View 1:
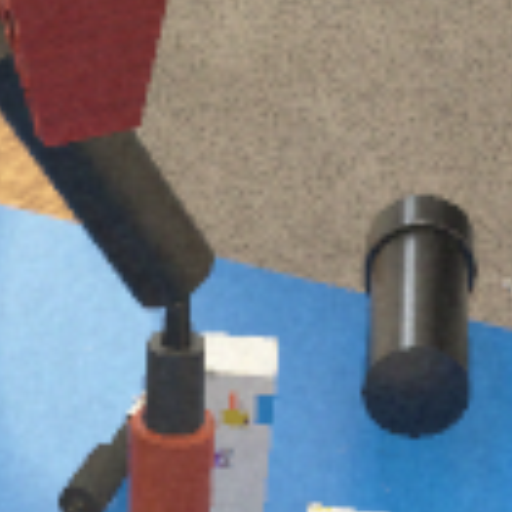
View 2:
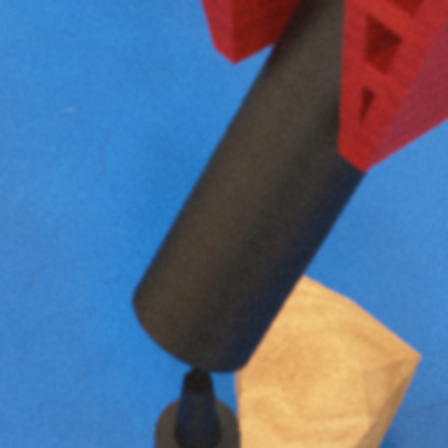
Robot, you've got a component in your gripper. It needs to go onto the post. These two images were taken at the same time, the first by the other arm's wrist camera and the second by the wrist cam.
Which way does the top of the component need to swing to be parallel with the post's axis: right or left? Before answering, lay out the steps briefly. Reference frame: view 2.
Lower end at (191, 326)
30 mm back along its center line: (317, 114)
If it were straight, that would be at (190, 145)
The difference has a component of 131.5 px right
At about 9.75 px/mm, that's 131.5 / 9.75 = 13.5 mm
Its top leans asin(13.5 / 30) = 27° that way, so its lower end points left
Answer: left

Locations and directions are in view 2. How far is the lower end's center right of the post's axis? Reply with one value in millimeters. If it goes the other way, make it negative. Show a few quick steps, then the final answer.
Lower end at (191, 326), post at (197, 381)
Gap along the axis ≈ 4.1 mm
Pushed straight on, it lands at (191, 346)
Its miss has a component of 6.5 px left
Scale that way ≈ 8.71 px/mm
Offset = 6.5 / 8.71 = 0.7 mm
Answer: -0.7

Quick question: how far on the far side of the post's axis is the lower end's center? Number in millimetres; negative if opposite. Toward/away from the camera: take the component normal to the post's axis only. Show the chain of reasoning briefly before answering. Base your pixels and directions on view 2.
View 2: lower end at (191, 326), post at (197, 381)
View 1: lower end at (175, 277), post at (178, 287)
Let g be the gap along the axis, d the offset away from view 2's camera, and s the offset to the right in view 2
s ≈ -0.7 mm
In view 2 it looks 6.0 mm out along the axis: 0.54 g + 0.84 d = 6.0
In view 1 it looks 1.6 mm out along the axis: 0.89 g - 0.44 d + 0.13 s = 1.6
Solving: g = 4.1 mm, d = 4.5 mm
Answer: 4.5

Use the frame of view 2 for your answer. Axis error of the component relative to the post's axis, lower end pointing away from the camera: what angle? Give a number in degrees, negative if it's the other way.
-20
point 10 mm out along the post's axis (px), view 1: (181, 233)
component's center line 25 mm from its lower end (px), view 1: (98, 166)
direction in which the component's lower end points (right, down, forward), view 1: [0.54, 0.60, 0.59]
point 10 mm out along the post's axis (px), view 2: (197, 329)
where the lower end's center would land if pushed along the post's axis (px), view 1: (174, 299)
